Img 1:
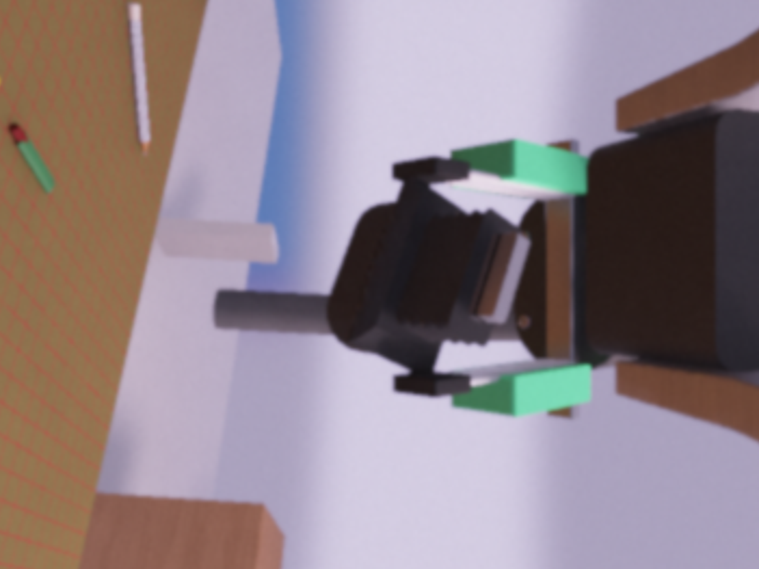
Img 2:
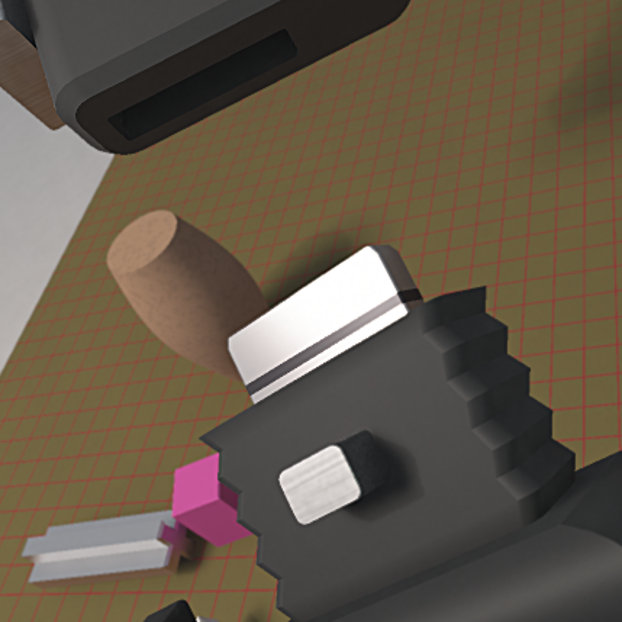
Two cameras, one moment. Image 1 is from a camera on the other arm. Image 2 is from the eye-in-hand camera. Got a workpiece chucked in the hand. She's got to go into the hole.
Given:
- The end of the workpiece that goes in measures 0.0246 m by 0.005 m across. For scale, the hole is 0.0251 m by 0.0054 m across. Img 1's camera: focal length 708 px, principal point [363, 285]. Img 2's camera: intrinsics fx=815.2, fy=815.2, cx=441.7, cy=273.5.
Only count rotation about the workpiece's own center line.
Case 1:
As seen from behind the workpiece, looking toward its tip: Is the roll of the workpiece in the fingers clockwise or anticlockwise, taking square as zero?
anticlockwise
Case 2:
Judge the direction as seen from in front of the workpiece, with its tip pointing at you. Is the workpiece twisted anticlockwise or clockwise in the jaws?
clockwise
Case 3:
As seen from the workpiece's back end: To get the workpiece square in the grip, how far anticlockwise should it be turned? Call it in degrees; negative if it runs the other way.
-23
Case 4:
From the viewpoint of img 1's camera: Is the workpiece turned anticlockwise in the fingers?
no
